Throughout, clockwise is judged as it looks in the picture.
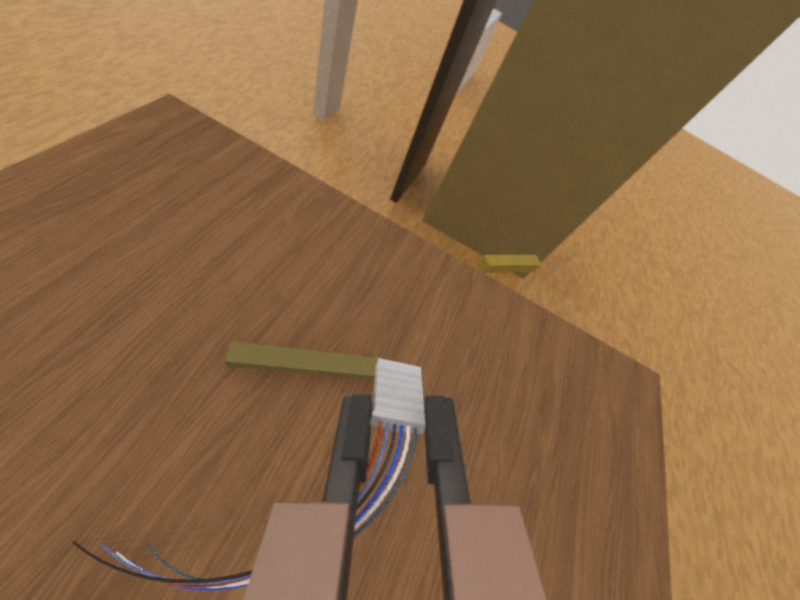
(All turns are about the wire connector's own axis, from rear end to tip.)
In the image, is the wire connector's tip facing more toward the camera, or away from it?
away
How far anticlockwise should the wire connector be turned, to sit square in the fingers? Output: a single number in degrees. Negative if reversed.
15
